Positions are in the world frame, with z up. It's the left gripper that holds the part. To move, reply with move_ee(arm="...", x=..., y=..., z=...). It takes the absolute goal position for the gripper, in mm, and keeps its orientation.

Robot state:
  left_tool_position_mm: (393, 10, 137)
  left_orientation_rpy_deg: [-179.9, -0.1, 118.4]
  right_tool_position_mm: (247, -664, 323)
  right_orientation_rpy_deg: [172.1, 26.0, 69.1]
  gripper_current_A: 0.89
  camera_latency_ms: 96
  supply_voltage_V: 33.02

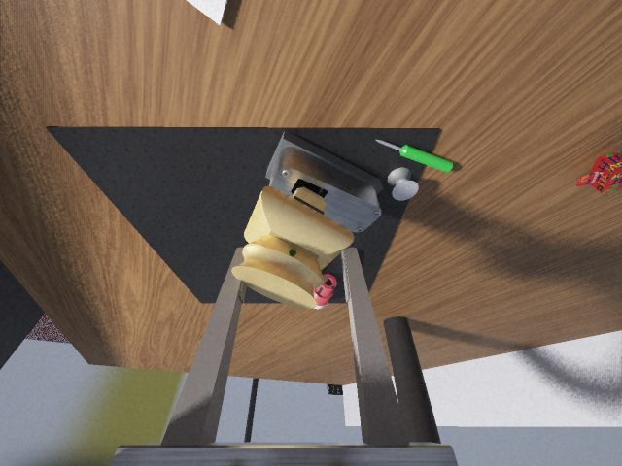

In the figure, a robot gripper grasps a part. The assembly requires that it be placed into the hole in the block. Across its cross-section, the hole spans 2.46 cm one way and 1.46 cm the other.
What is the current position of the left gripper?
(393, 10, 137)

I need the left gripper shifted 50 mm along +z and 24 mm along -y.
move_ee(arm="left", x=393, y=-14, z=187)
